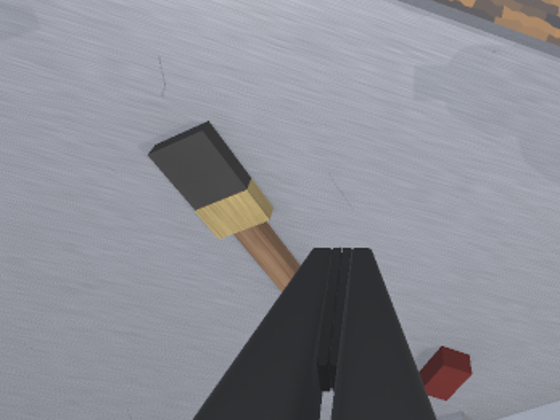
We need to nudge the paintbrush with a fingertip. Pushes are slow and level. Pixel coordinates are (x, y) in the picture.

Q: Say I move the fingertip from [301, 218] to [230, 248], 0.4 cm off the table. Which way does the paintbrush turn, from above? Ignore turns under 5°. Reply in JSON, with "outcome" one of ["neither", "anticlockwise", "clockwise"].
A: {"outcome": "clockwise"}
